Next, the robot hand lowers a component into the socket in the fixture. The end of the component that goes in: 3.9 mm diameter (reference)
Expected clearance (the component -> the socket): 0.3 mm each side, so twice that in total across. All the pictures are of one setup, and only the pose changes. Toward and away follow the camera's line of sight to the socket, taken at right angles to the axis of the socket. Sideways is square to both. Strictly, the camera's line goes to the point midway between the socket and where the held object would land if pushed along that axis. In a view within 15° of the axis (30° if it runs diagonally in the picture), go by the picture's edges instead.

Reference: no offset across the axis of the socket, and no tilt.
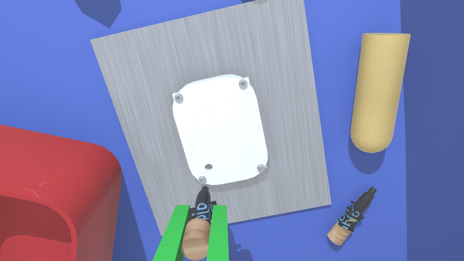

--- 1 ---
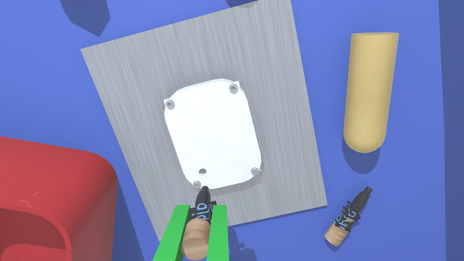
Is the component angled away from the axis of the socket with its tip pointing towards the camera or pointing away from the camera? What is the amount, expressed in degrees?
0 deg

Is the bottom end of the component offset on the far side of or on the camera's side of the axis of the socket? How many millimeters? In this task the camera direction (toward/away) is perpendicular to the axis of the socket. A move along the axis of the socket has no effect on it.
camera's side, 3 mm

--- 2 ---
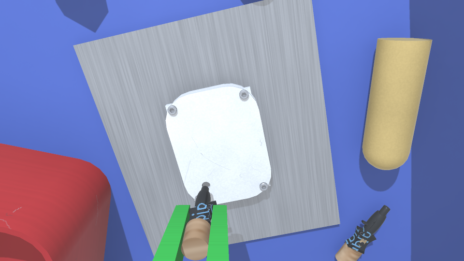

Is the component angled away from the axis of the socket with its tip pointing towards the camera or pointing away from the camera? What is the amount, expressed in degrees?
0 deg

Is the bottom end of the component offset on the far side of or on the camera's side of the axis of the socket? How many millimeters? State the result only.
camera's side, 1 mm

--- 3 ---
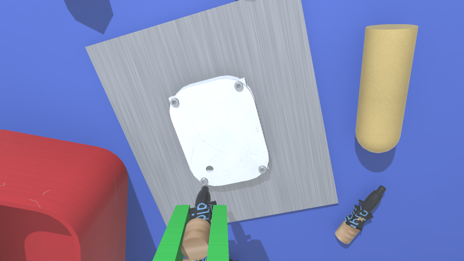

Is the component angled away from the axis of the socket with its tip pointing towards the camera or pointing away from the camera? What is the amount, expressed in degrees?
away, 5 deg

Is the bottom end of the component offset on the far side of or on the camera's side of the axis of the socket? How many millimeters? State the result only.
camera's side, 2 mm

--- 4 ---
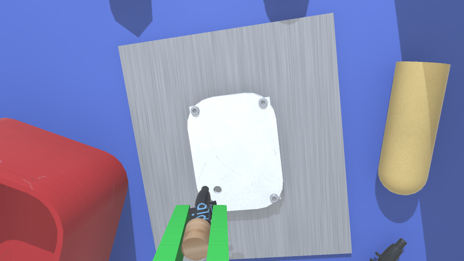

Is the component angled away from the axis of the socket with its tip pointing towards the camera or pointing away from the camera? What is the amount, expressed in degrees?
towards, 6 deg

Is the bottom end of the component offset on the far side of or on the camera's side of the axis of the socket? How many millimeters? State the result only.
camera's side, 1 mm

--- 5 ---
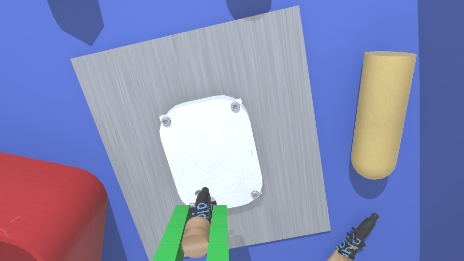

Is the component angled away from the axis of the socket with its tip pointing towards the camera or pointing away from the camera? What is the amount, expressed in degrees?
away, 3 deg

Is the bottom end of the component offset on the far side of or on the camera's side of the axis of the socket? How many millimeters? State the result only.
camera's side, 8 mm

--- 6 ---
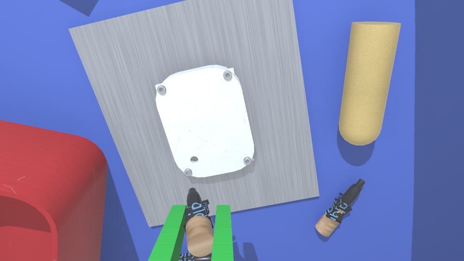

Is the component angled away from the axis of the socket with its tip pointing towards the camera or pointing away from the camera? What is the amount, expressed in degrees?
away, 9 deg

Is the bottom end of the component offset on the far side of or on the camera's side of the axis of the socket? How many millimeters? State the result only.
far side, 5 mm

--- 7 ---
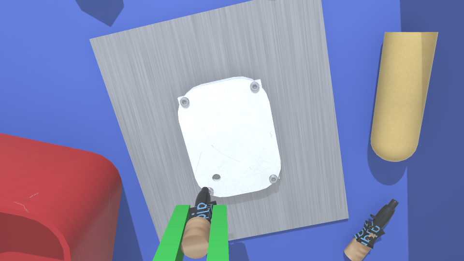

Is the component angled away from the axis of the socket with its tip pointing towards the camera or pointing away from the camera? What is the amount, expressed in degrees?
0 deg

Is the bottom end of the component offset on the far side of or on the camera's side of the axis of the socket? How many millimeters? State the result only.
far side, 3 mm
